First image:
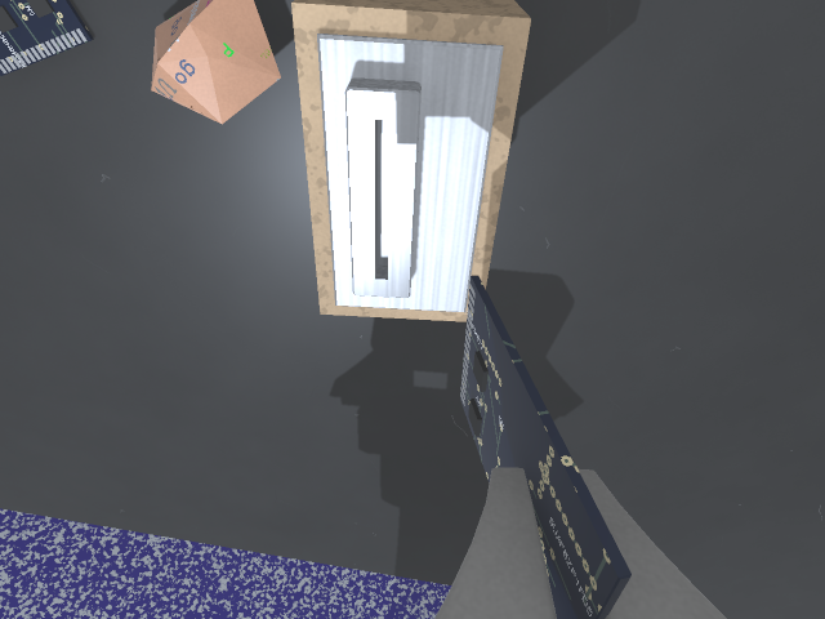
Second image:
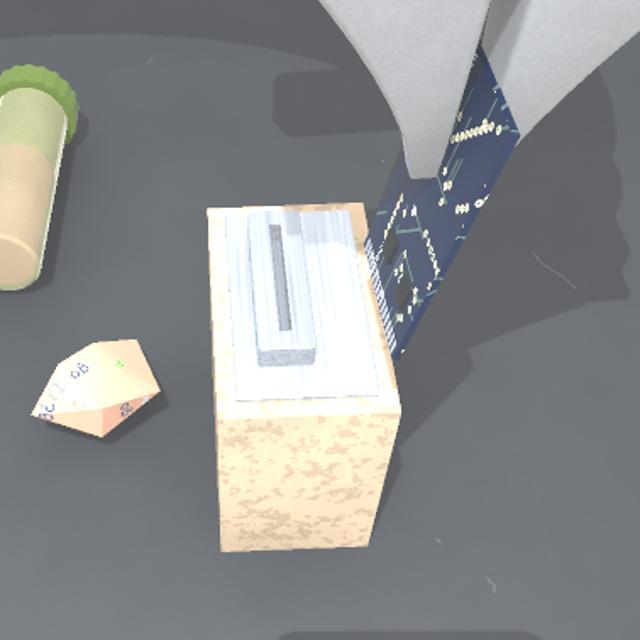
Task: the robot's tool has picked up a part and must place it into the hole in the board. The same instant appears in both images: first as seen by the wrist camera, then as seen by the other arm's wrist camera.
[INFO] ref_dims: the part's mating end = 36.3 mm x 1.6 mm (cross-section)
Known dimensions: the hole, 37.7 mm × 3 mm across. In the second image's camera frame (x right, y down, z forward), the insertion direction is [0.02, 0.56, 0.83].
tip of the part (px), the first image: [468, 342]
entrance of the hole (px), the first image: [382, 208]
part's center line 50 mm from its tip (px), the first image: [559, 568]
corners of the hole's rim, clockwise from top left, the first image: [374, 119], [390, 120], [387, 279], [375, 278]
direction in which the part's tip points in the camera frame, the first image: [-0.20, -0.60, 0.77]
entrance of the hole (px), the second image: [280, 275]
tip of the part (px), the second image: [379, 300]
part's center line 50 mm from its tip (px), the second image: [468, 115]
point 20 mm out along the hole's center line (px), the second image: [283, 216]
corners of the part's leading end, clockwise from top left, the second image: [363, 245], [369, 245], [398, 360], [391, 360]
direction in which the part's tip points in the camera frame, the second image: [-0.19, 0.57, 0.80]
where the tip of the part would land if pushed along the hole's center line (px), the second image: [371, 342]
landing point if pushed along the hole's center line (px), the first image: [464, 300]
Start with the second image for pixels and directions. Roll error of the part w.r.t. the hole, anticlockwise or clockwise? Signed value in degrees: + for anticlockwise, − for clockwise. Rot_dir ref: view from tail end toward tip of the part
2
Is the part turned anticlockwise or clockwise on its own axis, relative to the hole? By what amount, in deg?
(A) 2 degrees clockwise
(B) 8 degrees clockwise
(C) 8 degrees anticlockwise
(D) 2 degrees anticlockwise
D
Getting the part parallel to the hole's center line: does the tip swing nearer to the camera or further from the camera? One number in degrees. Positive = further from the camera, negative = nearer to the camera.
4
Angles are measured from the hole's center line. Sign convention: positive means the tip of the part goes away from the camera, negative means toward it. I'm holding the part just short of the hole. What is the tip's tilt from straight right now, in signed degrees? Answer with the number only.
-4
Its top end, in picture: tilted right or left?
right
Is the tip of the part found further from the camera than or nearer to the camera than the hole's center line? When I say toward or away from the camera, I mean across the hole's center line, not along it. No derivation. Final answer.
nearer
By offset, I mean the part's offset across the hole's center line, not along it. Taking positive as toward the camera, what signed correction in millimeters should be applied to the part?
-19.6 mm
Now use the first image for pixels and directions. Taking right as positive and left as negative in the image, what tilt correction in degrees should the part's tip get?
12°
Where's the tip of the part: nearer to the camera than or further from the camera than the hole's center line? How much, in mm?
further, 24.9 mm
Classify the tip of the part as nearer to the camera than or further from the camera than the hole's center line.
further
